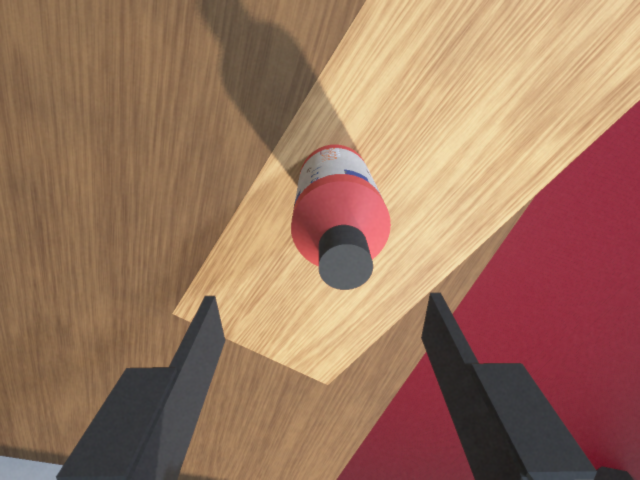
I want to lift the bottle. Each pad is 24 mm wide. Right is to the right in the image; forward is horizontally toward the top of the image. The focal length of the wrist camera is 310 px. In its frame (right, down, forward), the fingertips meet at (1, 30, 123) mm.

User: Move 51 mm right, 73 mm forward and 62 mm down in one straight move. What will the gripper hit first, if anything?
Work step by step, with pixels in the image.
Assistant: Path of the gripper's tip: (322, 316) to (432, 102)
Height above the table: 183 mm to 121 mm
Nothing is in the way.
Answer: Nothing
